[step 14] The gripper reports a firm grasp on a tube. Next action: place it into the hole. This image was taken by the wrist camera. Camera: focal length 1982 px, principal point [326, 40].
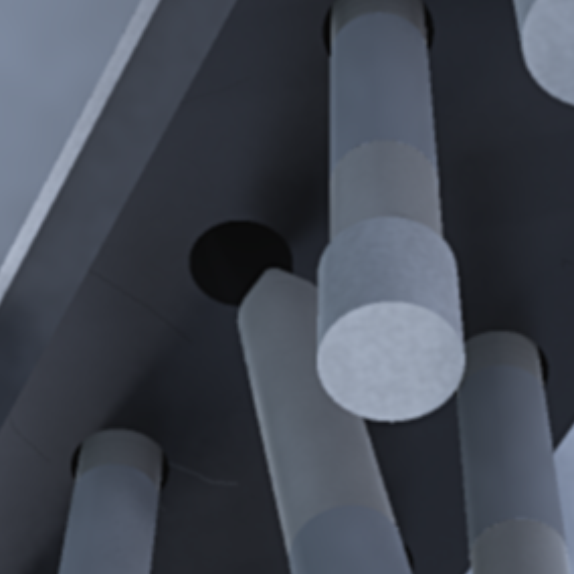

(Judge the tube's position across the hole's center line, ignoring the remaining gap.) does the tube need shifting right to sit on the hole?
no

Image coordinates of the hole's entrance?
[241, 263]

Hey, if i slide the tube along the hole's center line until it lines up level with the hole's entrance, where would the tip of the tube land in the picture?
[274, 263]

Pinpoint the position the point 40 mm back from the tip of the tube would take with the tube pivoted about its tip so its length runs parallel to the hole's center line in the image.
[260, 533]

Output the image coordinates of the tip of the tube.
[273, 278]

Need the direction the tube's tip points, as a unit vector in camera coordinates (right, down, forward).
[-0.15, -0.37, 0.92]

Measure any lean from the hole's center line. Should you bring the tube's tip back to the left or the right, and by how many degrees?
The right, 8.4°

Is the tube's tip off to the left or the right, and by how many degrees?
The left, 8.4°

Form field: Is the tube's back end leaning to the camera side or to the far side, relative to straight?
The back end leans 6.9° to the camera side.

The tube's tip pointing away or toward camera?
away

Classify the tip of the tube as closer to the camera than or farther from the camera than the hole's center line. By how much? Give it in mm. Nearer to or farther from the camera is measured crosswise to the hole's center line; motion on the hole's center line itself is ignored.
Closer, 0.4 mm

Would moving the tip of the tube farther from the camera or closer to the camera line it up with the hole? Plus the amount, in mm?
Farther, 0.4 mm

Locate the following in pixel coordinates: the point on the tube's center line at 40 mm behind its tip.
[329, 490]
